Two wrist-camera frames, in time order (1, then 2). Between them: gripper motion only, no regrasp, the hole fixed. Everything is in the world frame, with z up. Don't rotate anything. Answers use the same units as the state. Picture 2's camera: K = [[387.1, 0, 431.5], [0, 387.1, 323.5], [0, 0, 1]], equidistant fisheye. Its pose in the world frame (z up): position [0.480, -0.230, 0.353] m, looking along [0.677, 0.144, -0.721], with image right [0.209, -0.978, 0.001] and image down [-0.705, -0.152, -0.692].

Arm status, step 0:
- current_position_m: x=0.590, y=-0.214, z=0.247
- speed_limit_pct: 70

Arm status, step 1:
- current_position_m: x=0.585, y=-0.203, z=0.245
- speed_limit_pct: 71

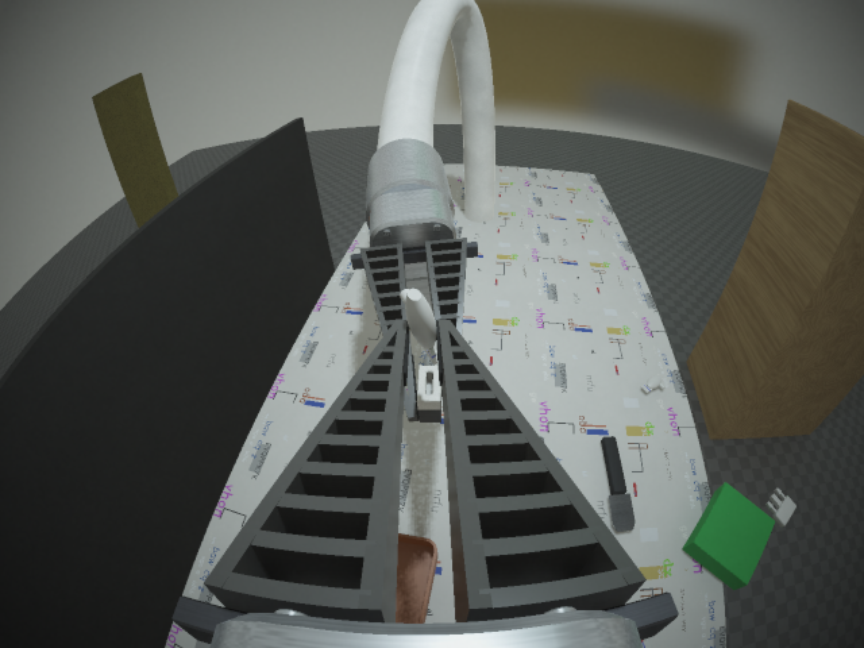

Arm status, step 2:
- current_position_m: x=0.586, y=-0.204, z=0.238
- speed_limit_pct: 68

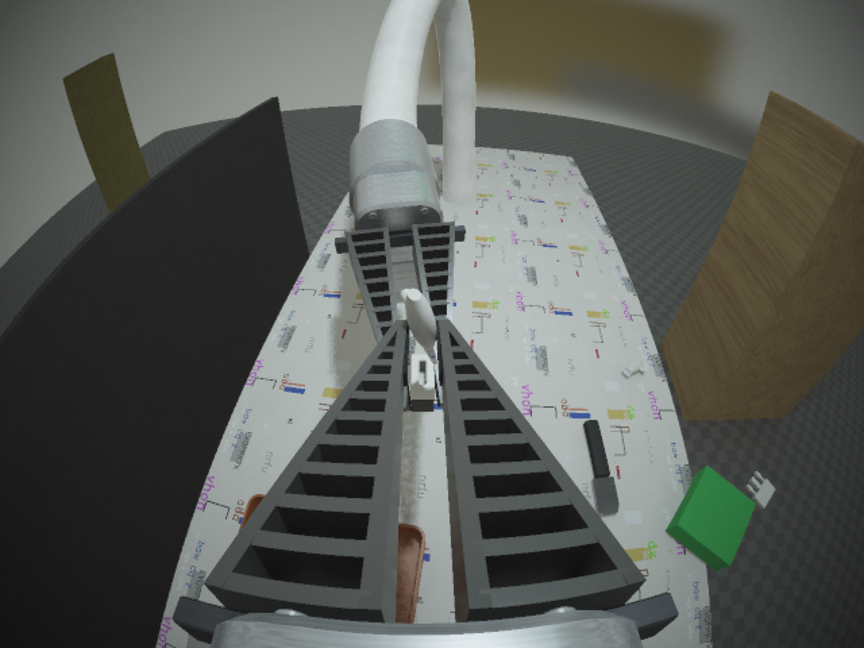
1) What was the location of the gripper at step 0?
x=0.590, y=-0.214, z=0.247

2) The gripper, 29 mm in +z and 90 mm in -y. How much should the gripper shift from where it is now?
x=0.000, y=-0.090, z=0.029
